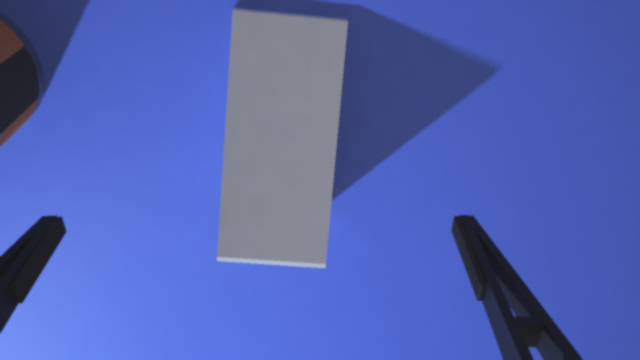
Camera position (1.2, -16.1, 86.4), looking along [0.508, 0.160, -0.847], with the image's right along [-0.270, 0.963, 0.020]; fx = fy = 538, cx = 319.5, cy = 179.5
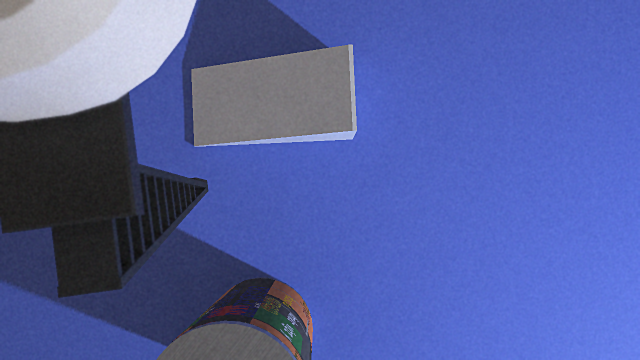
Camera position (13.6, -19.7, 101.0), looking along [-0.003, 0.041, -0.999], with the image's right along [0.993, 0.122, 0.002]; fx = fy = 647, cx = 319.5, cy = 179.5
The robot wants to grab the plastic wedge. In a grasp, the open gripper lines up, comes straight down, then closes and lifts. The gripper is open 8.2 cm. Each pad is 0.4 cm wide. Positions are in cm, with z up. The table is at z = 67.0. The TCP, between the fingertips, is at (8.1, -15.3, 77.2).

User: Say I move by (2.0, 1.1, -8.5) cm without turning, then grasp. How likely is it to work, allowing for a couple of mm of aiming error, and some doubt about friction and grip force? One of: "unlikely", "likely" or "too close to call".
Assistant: too close to call

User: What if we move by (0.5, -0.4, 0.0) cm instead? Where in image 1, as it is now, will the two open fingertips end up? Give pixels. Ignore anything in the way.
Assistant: (46, 240) and (426, 239)

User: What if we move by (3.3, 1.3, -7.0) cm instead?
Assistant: (175, 184) and (405, 184)

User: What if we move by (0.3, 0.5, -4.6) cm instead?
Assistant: (144, 139) and (429, 139)

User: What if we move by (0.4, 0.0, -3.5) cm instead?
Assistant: (113, 158) and (417, 158)
